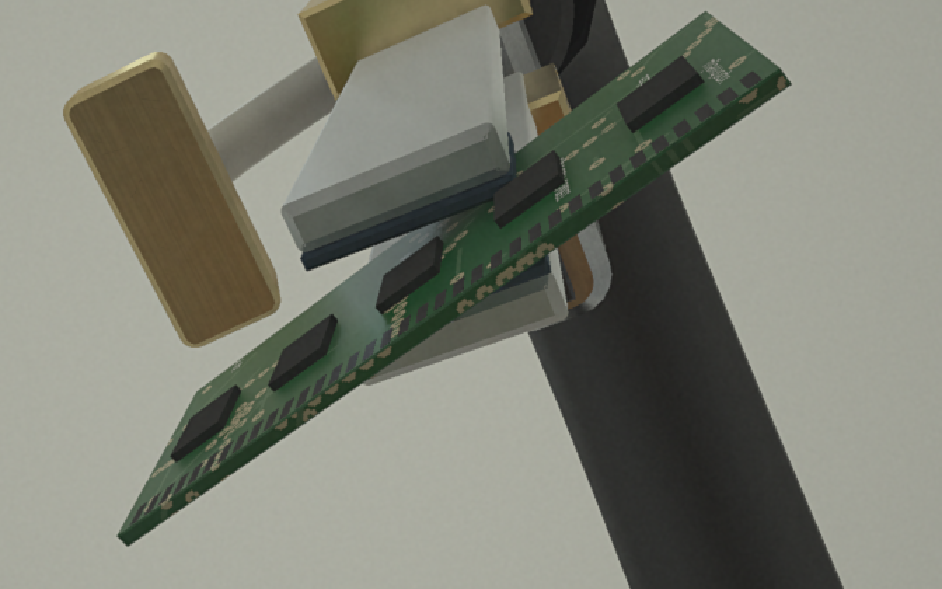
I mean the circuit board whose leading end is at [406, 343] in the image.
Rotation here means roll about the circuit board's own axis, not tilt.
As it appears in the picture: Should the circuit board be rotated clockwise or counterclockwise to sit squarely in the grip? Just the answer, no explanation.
Clockwise

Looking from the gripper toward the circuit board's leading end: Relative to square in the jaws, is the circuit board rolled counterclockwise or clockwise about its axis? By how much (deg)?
16° clockwise

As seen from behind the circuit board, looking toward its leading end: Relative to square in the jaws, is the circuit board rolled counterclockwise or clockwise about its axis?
Clockwise
